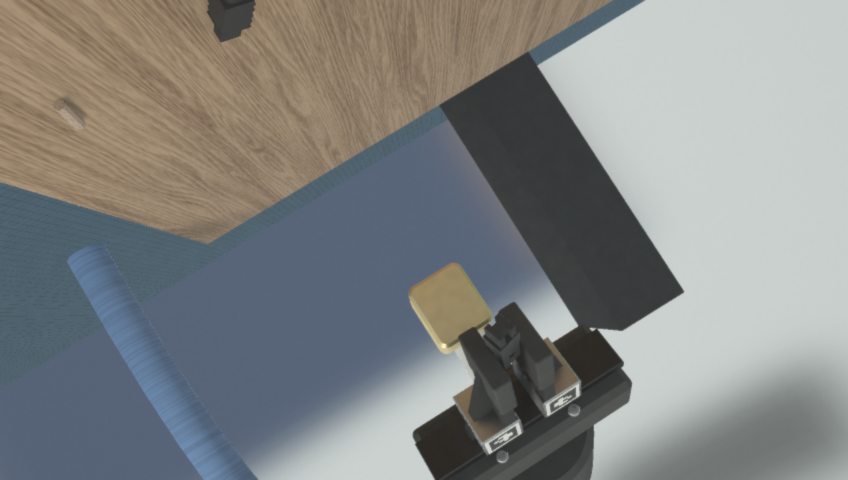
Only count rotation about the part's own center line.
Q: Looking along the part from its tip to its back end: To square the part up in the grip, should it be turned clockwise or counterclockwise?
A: clockwise
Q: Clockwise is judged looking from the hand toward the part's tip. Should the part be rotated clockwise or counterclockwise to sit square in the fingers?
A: counterclockwise
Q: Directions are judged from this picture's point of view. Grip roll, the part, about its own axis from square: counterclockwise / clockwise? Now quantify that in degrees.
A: 14° counterclockwise
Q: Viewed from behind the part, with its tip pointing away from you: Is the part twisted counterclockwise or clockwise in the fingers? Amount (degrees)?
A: 14° clockwise
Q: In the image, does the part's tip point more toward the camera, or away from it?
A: toward
